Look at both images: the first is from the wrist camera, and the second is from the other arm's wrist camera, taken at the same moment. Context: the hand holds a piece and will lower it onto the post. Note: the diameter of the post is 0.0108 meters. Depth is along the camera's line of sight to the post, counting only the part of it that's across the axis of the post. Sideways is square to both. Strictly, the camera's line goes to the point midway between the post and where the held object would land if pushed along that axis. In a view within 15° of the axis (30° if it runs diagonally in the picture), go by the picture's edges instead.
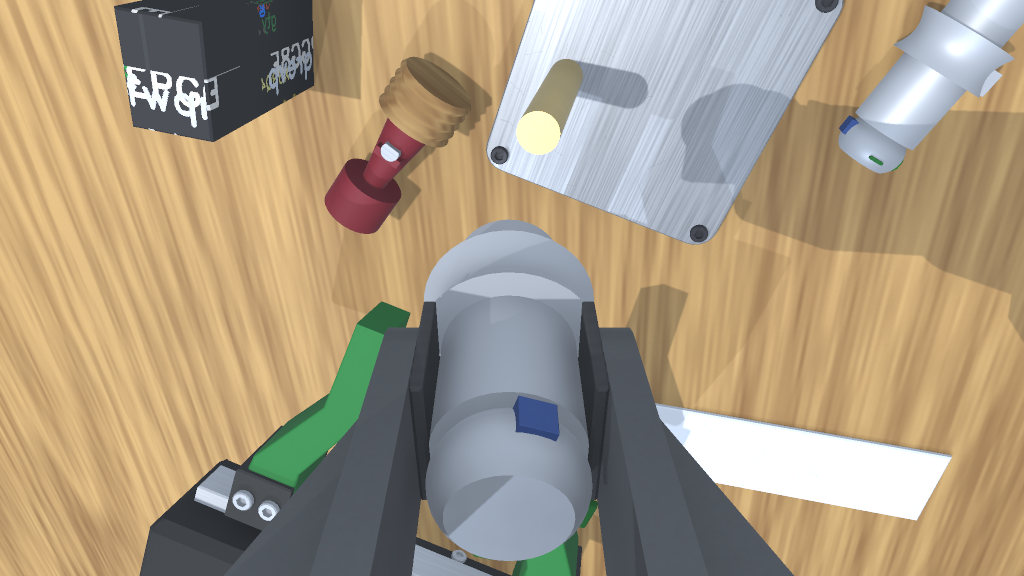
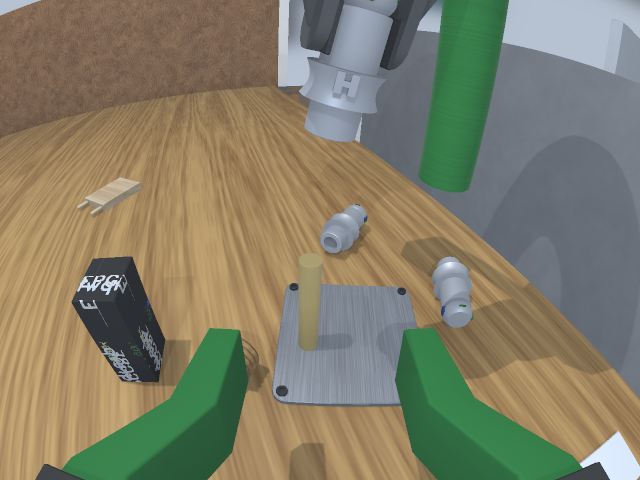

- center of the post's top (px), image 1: (538, 133)
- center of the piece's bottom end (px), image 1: (508, 265)
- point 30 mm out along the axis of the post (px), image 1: (517, 176)
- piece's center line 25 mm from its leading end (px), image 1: (508, 356)
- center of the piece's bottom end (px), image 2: (329, 132)
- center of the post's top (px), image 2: (310, 260)
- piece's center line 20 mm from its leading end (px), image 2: (344, 77)
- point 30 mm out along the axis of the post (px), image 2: (312, 200)
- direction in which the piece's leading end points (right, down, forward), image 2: [-0.23, 0.79, 0.57]
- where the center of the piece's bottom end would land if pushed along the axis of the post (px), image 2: (321, 266)
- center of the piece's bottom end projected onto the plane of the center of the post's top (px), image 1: (552, 154)
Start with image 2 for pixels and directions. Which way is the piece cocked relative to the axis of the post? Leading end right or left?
left
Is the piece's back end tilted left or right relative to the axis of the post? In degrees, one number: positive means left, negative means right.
-11
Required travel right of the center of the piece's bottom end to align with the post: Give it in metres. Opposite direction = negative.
-0.0051
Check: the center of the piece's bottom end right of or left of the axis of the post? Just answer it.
right
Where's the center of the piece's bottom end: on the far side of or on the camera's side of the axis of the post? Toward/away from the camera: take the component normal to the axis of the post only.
camera's side
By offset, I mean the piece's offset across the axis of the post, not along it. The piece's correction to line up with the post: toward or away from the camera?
Away
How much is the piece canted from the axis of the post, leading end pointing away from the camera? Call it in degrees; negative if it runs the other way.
0
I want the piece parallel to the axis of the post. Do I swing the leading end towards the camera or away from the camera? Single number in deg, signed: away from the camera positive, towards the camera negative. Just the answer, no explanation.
0
